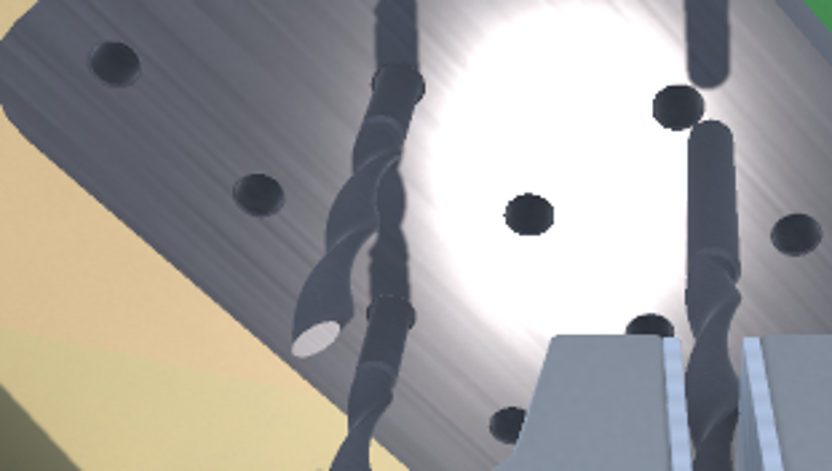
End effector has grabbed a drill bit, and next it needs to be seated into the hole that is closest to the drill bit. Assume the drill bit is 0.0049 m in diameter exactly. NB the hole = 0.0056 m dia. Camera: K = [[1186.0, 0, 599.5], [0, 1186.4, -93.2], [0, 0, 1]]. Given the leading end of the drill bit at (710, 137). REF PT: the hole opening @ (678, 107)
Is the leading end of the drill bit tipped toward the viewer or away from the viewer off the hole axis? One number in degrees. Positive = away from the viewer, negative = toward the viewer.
+3
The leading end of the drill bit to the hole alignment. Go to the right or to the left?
left
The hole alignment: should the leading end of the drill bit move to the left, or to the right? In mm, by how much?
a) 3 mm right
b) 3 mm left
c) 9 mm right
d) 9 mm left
b
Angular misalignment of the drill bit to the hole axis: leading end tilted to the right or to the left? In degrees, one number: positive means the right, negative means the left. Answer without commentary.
+4
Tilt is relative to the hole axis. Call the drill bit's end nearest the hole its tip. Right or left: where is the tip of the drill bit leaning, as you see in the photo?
right
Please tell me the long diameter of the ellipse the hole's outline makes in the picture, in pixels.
49
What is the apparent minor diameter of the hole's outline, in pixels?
42
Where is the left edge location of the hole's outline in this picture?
(654, 110)
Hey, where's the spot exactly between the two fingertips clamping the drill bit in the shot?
(707, 420)
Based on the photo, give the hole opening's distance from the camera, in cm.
13.8 cm
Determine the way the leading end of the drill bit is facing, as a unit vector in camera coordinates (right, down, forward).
[0.08, -0.30, 0.95]
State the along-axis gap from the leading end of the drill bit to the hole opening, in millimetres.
7
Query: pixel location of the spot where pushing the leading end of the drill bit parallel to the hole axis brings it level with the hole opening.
(705, 107)
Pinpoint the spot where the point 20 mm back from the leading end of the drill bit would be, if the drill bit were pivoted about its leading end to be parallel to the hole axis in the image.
(729, 251)
